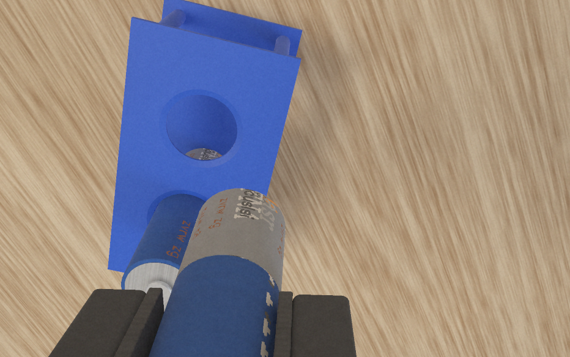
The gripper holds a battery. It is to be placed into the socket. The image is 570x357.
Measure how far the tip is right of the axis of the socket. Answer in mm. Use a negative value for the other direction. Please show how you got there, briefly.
Tip at (241,226), socket at (201,130)
Gap along the axis ≈ 39.3 mm
Pushed straight in, it lands at (256,155)
Its miss has a component of 59.9 px right
Scale that way ≈ 3.34 px/mm
Offset = 59.9 / 3.34 = 17.9 mm
Answer: +17.9

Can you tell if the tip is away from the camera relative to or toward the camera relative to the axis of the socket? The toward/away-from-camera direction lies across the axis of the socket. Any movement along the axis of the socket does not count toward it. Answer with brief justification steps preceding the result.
Tip at (241,226), socket at (201,130)
Gap along the axis ≈ 39.3 mm
Pushed straight in, it lands at (256,155)
Its miss has a component of 6.4 px away from the camera
Scale that way ≈ 2.99 px/mm
Offset = 6.4 / 2.99 = 2.1 mm
Answer: Away

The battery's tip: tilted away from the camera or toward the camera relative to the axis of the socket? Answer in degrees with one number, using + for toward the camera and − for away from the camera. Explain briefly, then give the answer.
If it were straight, the battery would be seen about 34° from end-on
It's seen about 34° from end-on
Its rear end leans 34 - 34 = 0°
Answer: 0
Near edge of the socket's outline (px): (210,97)
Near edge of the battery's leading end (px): (254,190)
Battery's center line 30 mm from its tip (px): (223,314)
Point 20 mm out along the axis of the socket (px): (187,159)
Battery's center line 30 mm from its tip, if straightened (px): (223,314)
